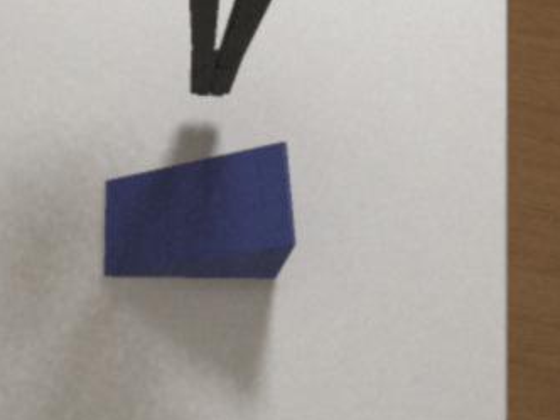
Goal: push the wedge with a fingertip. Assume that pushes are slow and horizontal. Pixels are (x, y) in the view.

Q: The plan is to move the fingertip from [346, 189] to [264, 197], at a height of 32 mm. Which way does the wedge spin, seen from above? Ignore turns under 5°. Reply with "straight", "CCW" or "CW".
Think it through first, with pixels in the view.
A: In the view, it goes mostly left.
The center of mass is at [216, 217]. Projected to the push's height, it's at [221, 201].
The push's line passes through the center of mass.
Pushing left, through the center of mass, slides it with almost no turn.
Answer: straight
